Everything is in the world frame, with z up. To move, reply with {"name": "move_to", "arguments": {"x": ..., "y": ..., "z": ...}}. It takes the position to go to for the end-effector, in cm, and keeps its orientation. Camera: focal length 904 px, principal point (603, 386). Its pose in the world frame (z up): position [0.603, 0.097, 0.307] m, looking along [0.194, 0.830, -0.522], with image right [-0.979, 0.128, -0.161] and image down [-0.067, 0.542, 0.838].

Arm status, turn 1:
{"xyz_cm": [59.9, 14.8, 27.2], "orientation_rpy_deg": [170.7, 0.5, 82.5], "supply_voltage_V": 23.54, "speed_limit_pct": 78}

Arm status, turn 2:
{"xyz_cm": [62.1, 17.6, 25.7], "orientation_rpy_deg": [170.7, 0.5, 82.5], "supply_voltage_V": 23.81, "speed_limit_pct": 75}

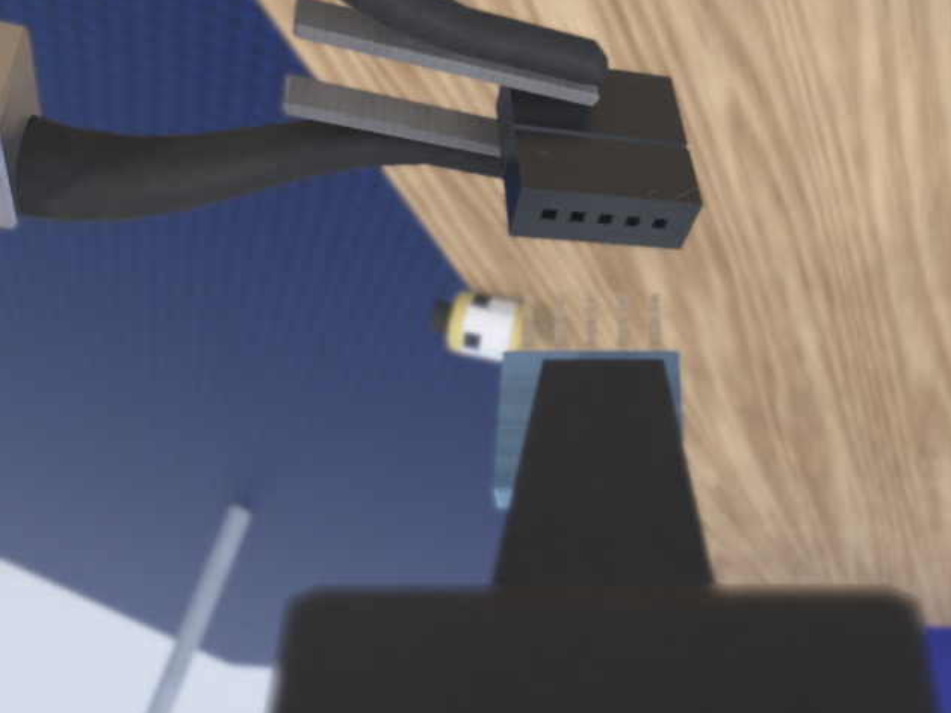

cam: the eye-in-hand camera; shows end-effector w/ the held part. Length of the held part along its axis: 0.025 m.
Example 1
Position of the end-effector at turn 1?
[59.9, 14.8, 27.2]
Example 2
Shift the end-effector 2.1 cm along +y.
{"name": "move_to", "arguments": {"x": 62.1, "y": 19.7, "z": 25.7}}
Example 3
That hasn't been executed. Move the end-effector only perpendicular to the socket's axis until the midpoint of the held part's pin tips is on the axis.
{"name": "move_to", "arguments": {"x": 61.8, "y": 17.8, "z": 25.6}}
